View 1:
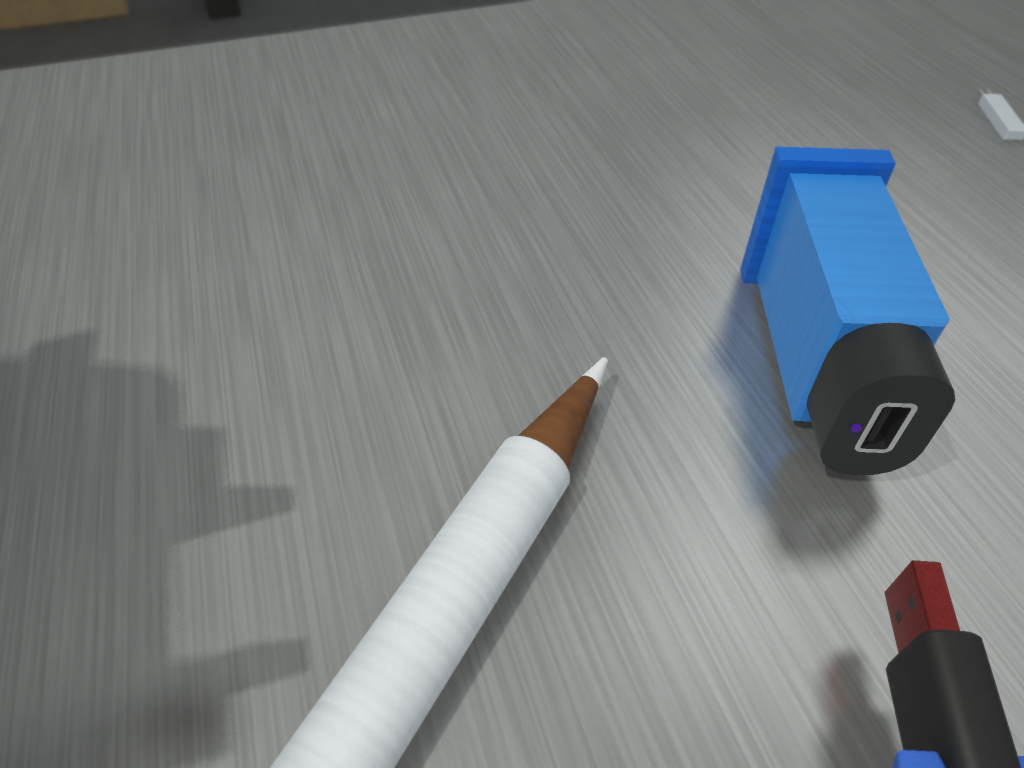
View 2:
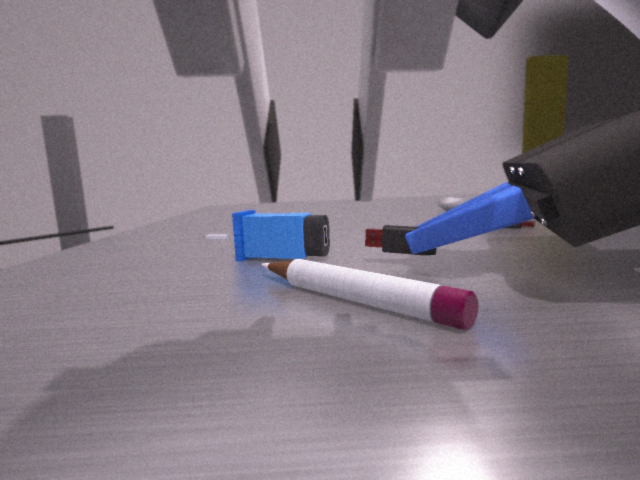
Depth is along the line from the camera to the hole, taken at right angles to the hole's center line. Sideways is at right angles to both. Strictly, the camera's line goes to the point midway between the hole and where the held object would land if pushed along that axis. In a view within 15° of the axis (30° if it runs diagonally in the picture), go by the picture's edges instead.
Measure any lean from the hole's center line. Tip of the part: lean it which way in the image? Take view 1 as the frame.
Left
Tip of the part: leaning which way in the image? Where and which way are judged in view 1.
Right
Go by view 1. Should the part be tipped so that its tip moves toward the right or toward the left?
Its tip should move toward the left.
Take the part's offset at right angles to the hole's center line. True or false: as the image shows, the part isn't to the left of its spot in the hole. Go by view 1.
False
